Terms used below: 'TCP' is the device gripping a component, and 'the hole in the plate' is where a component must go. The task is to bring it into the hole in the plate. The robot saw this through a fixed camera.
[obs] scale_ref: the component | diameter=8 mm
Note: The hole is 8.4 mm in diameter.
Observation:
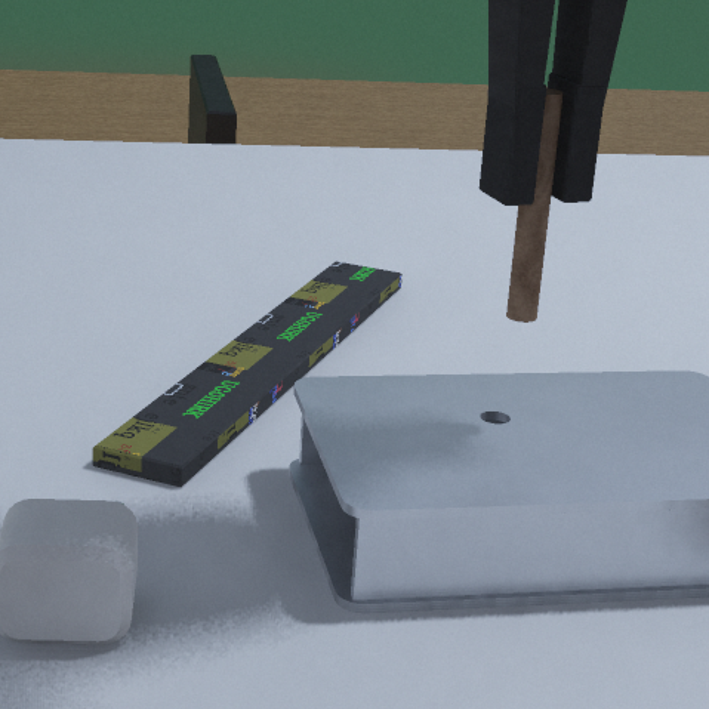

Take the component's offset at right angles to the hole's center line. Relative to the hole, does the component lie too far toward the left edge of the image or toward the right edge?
It lies too far toward the right edge.

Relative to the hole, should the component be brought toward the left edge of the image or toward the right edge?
It should be brought toward the left edge.

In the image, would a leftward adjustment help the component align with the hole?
Yes

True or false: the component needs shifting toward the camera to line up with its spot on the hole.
False
